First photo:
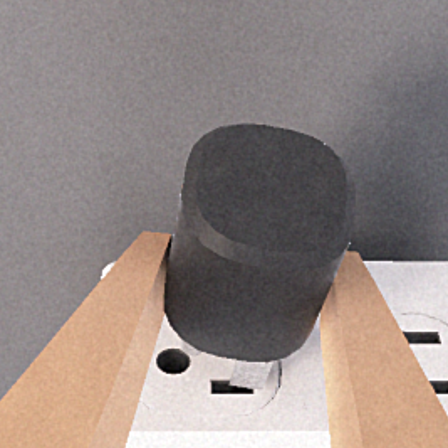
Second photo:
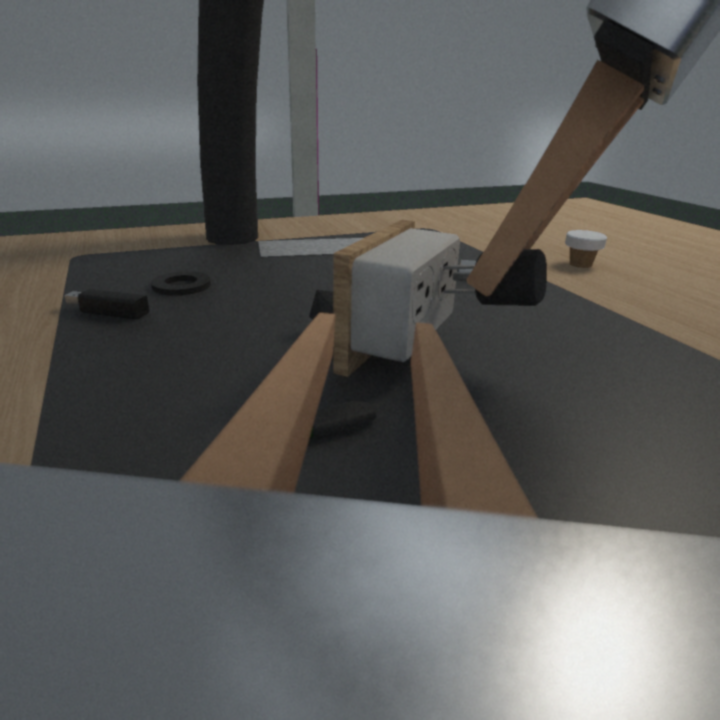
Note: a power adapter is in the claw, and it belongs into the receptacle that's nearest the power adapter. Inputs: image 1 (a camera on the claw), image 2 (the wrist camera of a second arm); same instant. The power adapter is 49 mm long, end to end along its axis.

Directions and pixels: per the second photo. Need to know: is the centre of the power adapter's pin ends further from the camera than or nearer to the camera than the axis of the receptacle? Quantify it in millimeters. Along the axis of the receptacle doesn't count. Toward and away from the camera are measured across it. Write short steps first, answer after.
The second photo: tip at [449, 278], receptacle at [447, 274]
The first photo: tip at [222, 351], receptacle at [203, 361]
Let g be the gap along the axis, d the offset away from the second photo's camera, and s the offset downward in the second photo
s ≈ 1.6 mm
In the second photo it looks 1.3 mm out along the axis: 0.96 g + 0.27 d = 1.3
In the first photo it looks 3.4 mm across the axis (right is positive): -0.97 d + 0.24 s = 3.4
Solving: g = 2.2 mm, d = -3.1 mm
=> 3.1 mm nearer

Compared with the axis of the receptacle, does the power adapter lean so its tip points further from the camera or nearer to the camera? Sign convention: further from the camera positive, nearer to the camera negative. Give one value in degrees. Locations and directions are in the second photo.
+9

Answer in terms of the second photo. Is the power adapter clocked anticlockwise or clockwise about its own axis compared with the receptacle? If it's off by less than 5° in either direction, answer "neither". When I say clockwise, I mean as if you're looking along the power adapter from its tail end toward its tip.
Clockwise

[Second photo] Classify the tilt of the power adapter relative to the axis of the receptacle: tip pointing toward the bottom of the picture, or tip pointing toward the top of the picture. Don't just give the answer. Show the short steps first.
Tip at [449, 278]
30 mm back along its center line: [503, 277]
If it were straight, that would be at [504, 286]
The difference has a component of 9.0 px toward the top of the picture
At about 1.95 px/mm, that's 9.0 / 1.95 = 4.6 mm
Its tail end leans asin(4.6 / 30) = 9° that way, so its tip points toward the bottom of the picture
=> Down

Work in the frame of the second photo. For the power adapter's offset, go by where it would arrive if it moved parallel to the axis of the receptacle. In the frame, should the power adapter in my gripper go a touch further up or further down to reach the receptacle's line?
up

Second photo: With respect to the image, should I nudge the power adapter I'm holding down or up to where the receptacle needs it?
up
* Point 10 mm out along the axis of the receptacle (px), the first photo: [206, 325]
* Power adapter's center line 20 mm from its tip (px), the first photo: [240, 293]
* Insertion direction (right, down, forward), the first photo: [-0.05, 0.69, 0.72]
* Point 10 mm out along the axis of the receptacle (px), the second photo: [465, 277]
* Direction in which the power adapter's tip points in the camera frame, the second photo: [-0.84, -0.07, 0.54]
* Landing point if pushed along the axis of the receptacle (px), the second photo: [445, 277]
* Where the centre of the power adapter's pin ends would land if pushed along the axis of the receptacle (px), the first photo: [221, 359]
